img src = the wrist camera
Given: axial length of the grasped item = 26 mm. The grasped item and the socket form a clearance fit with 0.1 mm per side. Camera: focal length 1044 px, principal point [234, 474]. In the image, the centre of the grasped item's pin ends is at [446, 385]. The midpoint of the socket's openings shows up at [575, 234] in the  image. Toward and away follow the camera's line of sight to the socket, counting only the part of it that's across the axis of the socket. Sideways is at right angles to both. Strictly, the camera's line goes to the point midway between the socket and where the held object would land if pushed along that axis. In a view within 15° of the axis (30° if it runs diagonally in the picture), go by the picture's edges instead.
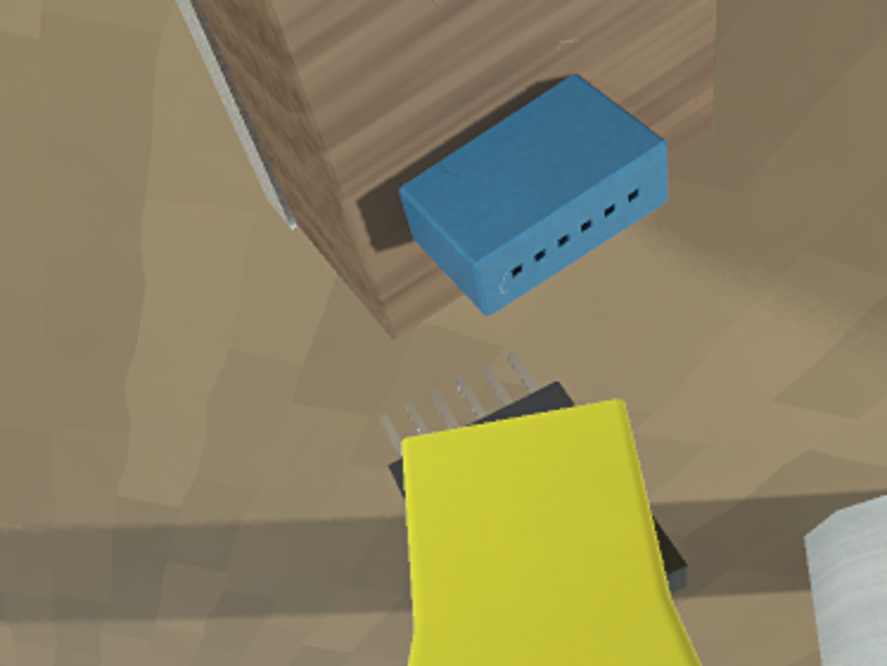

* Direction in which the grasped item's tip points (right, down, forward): [-0.31, -0.75, 0.59]
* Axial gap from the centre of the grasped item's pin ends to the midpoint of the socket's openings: 5.5 mm
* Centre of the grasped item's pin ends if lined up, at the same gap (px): [613, 268]
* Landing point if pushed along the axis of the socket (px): [414, 348]
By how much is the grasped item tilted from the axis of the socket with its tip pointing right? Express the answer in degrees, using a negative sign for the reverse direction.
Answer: 6.8
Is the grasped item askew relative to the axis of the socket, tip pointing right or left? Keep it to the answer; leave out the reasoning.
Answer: Right
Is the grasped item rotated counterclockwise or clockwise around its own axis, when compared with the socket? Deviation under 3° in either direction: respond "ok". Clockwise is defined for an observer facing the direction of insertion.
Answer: ok
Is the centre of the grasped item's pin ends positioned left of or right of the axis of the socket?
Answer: Left
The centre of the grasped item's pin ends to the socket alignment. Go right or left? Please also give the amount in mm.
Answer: Right, 17.6 mm
